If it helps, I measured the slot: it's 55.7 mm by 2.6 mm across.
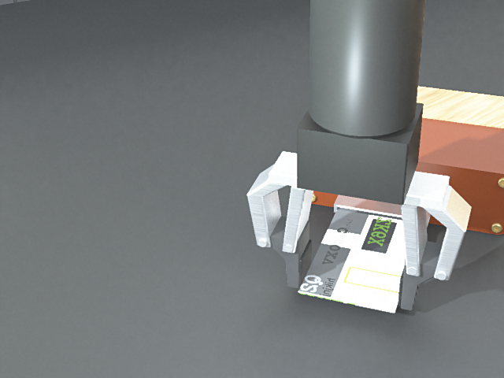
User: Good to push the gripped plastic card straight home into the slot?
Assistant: Yes. It's lined up and straight, so slide it straight in.
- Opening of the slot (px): [379, 215]
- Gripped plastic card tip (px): [379, 216]
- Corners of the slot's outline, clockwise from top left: [336, 206], [424, 221], [424, 225], [336, 210]
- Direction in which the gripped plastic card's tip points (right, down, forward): [0.33, -0.52, 0.79]
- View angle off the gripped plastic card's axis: 36°
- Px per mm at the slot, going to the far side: 1.3
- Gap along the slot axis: 1 mm
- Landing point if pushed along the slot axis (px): [379, 215]
